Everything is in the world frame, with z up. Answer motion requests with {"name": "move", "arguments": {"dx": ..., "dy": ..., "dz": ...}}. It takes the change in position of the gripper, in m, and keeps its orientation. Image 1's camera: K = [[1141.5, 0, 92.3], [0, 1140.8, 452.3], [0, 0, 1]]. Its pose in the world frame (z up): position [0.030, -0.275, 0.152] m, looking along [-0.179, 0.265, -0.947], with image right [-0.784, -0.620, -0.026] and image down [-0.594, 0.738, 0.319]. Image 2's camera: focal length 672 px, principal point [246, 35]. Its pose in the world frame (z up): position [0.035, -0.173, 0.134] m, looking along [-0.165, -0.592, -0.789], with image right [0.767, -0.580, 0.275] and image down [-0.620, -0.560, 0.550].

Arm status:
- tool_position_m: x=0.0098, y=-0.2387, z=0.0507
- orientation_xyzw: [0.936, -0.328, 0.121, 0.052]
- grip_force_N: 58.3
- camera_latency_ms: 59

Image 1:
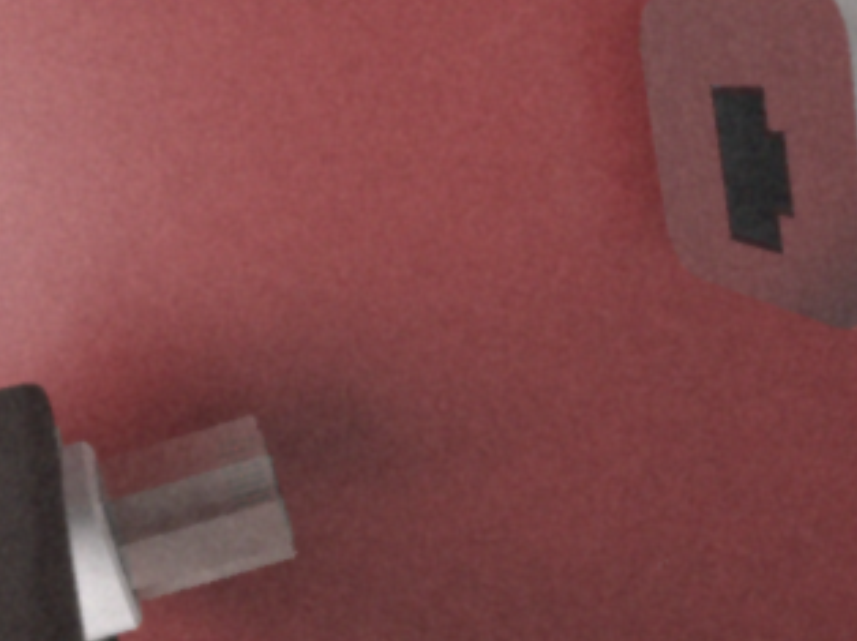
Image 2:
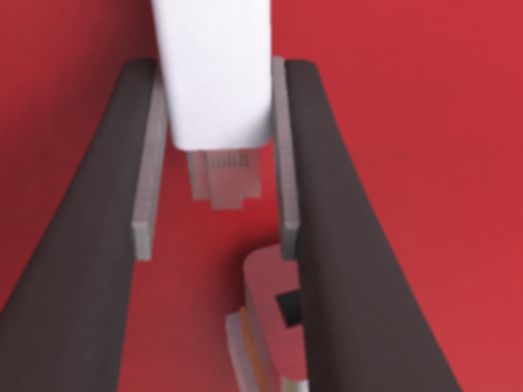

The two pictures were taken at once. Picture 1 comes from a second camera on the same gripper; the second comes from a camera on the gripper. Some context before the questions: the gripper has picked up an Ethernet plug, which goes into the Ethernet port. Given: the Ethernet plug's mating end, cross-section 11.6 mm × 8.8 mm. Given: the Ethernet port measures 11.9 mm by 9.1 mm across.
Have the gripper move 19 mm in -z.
{"name": "move", "arguments": {"dx": 0.0000, "dy": 0.0000, "dz": -0.0190}}

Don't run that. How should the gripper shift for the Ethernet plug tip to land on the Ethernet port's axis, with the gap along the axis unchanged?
{"name": "move", "arguments": {"dx": 0.0130, "dy": -0.0089, "dz": 0.0001}}
